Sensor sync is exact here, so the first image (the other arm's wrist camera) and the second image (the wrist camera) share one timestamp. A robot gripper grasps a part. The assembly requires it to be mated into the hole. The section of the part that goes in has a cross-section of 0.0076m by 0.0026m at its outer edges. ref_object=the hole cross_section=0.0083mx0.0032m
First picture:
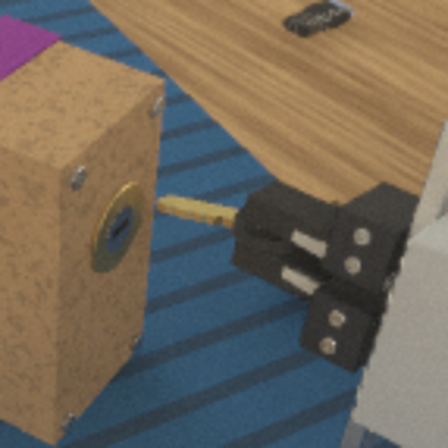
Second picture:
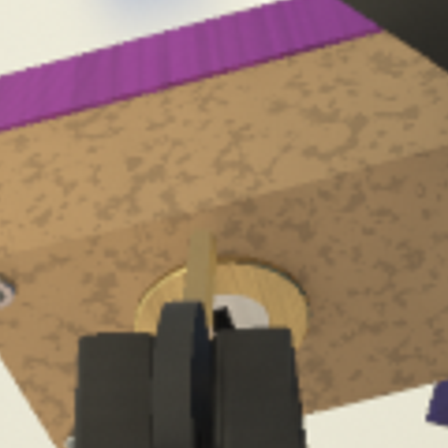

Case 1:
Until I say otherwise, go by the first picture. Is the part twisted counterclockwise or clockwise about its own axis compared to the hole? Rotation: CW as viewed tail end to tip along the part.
Clockwise

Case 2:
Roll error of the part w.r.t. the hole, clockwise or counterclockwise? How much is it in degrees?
Clockwise, 9°
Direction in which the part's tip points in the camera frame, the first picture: [-0.96, -0.20, 0.21]
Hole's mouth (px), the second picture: [223, 326]

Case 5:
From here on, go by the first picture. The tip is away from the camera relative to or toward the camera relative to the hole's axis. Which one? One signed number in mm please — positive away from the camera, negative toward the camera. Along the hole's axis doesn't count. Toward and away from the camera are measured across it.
+14.8

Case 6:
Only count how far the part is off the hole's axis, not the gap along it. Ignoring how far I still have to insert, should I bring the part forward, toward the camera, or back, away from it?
I should bring it forward.
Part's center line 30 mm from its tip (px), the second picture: [189, 390]

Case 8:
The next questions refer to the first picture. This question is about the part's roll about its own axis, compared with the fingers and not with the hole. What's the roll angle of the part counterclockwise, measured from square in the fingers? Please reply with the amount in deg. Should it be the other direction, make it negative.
+5
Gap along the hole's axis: 1.6 mm
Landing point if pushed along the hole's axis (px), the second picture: [205, 235]
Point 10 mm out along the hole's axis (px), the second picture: [228, 377]
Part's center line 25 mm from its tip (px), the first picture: [245, 221]
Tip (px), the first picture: [158, 203]
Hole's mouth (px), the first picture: [119, 229]
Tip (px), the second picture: [206, 242]

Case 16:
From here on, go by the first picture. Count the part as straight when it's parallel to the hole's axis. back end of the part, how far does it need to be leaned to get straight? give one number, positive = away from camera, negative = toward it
-5°

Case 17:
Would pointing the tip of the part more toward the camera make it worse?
Yes

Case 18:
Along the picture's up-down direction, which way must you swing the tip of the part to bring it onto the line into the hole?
Upward

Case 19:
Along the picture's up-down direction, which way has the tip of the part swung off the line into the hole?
Downward
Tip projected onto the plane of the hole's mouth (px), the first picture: [153, 201]
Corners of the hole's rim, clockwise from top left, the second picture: [205, 310], [227, 305], [240, 342], [219, 347]

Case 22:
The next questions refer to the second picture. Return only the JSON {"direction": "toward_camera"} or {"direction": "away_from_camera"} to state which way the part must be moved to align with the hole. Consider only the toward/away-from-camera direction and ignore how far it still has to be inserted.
{"direction": "away_from_camera"}

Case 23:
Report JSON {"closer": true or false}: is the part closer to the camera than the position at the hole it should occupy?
{"closer": true}
